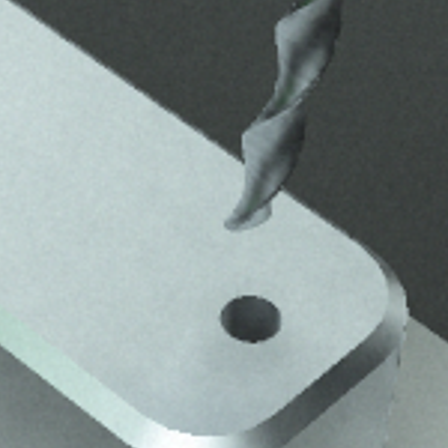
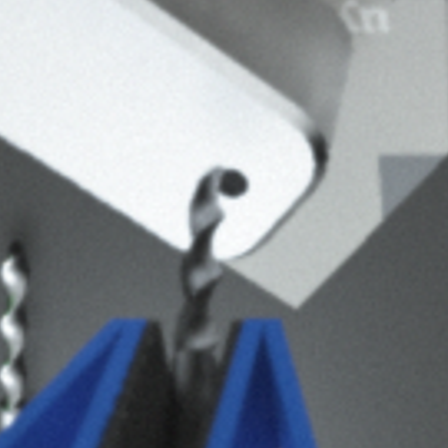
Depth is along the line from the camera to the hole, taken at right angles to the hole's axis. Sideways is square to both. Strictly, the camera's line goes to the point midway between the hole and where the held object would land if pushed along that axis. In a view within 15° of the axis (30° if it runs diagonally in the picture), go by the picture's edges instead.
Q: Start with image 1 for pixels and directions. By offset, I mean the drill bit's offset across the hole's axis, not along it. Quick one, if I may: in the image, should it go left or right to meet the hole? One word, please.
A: right
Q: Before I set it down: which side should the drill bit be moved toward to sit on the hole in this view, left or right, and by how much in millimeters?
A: Right, 1 millimeter
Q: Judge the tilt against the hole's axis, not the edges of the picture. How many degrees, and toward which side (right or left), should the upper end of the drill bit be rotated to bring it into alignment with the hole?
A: 8° to the left
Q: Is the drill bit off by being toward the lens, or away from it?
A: Away from the lens, 5 mm.
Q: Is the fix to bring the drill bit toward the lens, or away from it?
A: Toward the lens, 5 mm.
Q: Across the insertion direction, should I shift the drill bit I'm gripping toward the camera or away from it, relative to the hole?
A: I should shift it toward the camera.
